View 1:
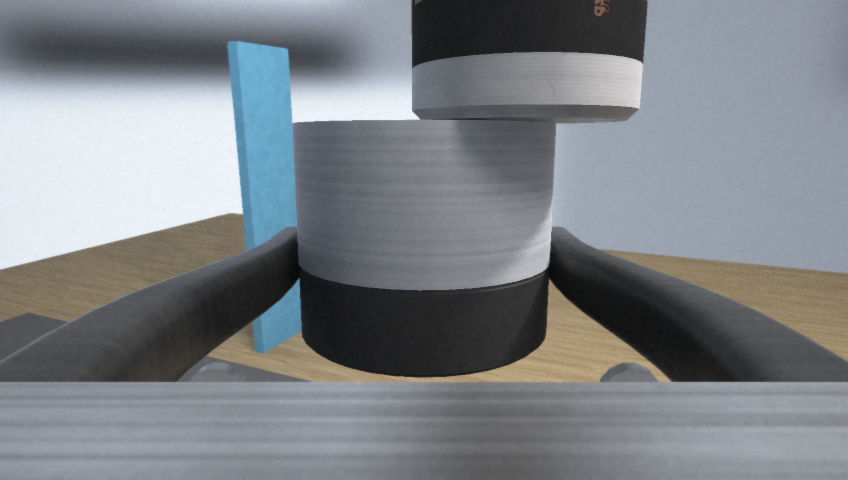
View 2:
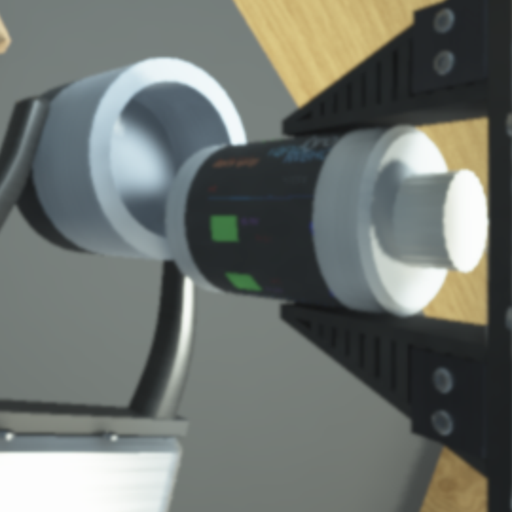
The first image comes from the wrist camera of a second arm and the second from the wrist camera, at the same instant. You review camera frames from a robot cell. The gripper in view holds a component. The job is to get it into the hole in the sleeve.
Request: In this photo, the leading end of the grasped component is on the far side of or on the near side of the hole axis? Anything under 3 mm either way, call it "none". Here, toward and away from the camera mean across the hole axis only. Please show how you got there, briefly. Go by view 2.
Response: View 2: leading end at (218,218), hole at (178,160)
View 1: leading end at (521,121), hole at (424,124)
Let g be the gap along the axis, d the offset away from view 2's camera, and s the offset downward in view 2
s ≈ 18.1 mm
In view 2 it looks 10.3 mm out along the axis: 0.64 g + 0.76 d - 0.06 s = 10.3
In view 1 it looks 0.6 mm out along the axis: 1.0 g - 0.01 d + 0.02 s = 0.6
Solving: g = 0.4 mm, d = 14.7 mm
Final answer: Far side
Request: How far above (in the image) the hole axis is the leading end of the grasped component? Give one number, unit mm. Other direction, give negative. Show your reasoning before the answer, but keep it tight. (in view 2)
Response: Leading end at (218,218), hole at (178,160)
Gap along the axis ≈ 0.3 mm
Pushed straight in, it lands at (217,218)
Its miss has a component of 59.8 px toward the bottom of the picture
Scale that way ≈ 3.3 px/mm
Offset = 59.8 / 3.3 = 18.1 mm
Final answer: -18.1
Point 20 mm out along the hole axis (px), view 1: (424,31)
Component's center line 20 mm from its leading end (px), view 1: (524,18)
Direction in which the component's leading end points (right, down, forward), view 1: [0.00, 0.98, 0.19]
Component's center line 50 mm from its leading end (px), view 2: (353,219)
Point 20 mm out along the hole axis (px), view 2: (226,155)
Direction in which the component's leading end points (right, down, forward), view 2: [-0.74, 0.01, 0.67]
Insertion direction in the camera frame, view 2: [-0.74, 0.01, 0.67]
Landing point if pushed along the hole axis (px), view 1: (521,122)
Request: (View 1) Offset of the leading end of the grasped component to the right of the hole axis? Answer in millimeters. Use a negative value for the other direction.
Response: 21.0
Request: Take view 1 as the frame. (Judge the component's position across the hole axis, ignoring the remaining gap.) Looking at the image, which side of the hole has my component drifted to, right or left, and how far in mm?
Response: Right, 21.0 mm
